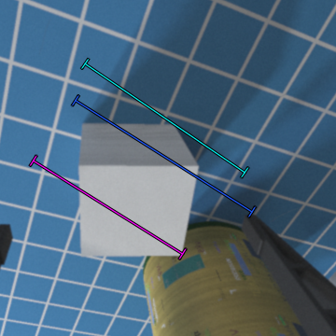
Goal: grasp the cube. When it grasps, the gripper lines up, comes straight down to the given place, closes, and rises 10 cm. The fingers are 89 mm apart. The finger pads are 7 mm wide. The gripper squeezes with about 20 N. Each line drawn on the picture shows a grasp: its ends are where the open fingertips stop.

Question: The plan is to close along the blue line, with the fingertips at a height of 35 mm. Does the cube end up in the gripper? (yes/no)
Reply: no
